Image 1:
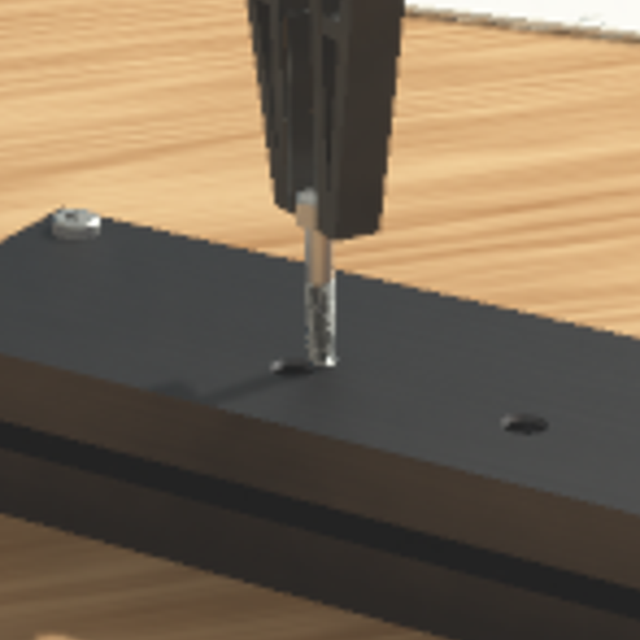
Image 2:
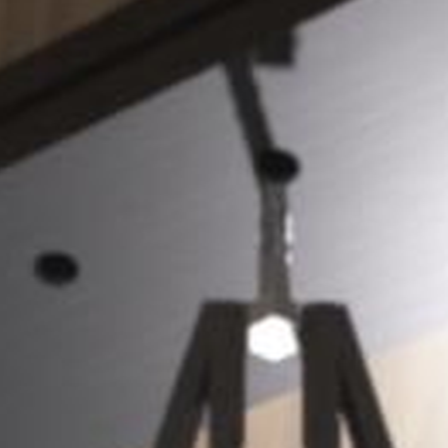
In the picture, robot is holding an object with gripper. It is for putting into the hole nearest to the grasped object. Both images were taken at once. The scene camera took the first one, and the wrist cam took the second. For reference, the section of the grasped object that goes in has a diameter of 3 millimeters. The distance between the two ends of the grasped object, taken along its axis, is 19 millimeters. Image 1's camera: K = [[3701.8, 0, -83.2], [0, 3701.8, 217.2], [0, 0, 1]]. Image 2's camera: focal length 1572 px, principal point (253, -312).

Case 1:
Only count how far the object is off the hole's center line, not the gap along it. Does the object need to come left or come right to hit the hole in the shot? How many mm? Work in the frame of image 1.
Left, 3.0 mm

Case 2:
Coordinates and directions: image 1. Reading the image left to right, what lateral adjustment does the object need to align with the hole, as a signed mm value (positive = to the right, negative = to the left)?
-3.0 mm

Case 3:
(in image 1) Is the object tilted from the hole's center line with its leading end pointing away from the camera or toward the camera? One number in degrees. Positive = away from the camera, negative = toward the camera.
0

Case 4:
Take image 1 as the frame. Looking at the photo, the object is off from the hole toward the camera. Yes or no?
No
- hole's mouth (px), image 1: (293, 368)
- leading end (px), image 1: (322, 361)
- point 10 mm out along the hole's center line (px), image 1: (296, 279)
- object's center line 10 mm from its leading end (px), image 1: (320, 273)
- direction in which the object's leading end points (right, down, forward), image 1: [0.06, 0.93, 0.36]
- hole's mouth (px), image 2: (276, 167)
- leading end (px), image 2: (274, 194)
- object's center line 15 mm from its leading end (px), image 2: (274, 307)
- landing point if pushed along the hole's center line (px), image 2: (274, 193)
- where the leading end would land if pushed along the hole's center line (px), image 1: (322, 363)
